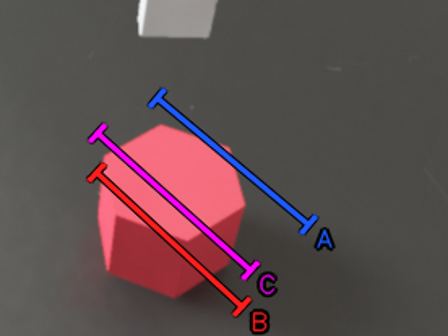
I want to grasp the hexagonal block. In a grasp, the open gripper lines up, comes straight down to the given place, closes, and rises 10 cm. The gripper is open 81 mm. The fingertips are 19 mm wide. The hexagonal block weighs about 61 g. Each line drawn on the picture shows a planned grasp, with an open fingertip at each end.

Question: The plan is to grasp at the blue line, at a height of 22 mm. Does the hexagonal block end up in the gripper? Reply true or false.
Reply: false
